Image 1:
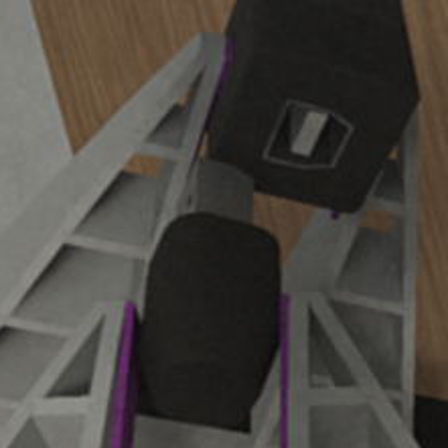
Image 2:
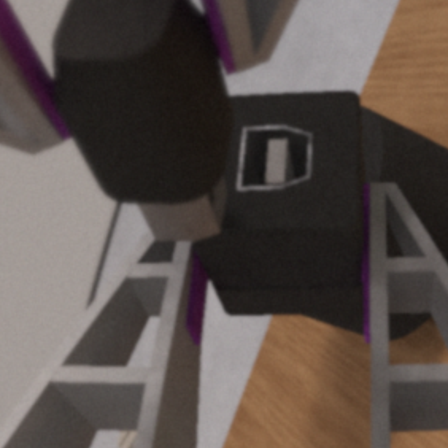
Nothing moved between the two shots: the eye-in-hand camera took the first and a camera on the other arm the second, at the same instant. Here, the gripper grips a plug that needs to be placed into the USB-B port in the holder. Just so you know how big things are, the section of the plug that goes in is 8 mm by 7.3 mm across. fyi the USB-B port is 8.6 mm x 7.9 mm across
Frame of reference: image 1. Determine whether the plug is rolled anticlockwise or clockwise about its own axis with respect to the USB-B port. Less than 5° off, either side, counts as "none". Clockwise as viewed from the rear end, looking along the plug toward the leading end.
none
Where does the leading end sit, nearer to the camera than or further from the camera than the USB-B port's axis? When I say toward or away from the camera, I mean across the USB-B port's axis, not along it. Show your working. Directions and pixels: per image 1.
Image 1: leading end at (216, 186), USB-B port at (309, 138)
Image 2: leading end at (193, 211), USB-B port at (275, 156)
Let g be the gap along the axis, d the offset away from image 1's camera, and s the offset to the right in image 1
s ≈ -11.0 mm
In image 1 it looks 5.1 mm out along the axis: 0.63 g + 0.77 d + 0.06 s = 5.1
In image 2 it looks -3.9 mm out along the axis: 0.6 g - 0.79 d + 0.06 s = -3.9
Solving: g = 2.1 mm, d = 5.7 mm
So: Further
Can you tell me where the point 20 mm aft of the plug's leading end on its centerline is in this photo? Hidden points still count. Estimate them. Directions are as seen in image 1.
(210, 312)
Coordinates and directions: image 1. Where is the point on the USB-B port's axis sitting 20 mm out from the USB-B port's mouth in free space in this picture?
(315, 260)
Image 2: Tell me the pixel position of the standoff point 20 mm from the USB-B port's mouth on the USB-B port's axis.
(249, 39)
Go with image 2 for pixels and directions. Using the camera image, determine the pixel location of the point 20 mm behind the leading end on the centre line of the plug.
(146, 97)
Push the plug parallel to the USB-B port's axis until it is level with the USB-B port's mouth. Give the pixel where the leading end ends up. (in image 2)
(197, 221)
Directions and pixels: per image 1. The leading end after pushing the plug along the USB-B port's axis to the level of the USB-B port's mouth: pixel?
(216, 174)
